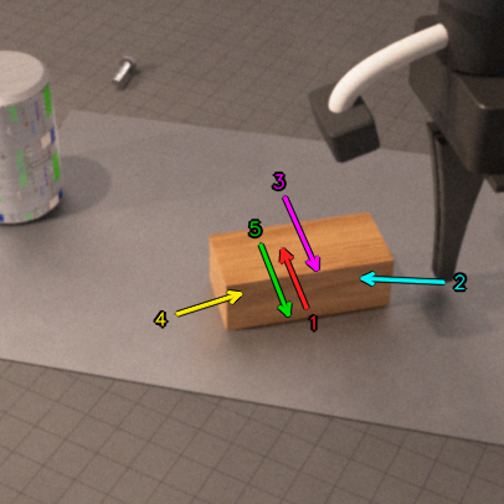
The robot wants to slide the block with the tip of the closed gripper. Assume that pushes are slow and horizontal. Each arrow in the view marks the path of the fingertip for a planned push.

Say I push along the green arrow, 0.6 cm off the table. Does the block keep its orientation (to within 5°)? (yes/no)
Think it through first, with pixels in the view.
The push goes from [260, 245] to [288, 314].
In the view, it goes mostly down.
The center of mass is at [299, 270]. Projected to the push's height, it's at [298, 284].
The push's line passes left of the center of mass.
Pushing down, left of the center of mass, turns it counterclockwise.
Answer: no
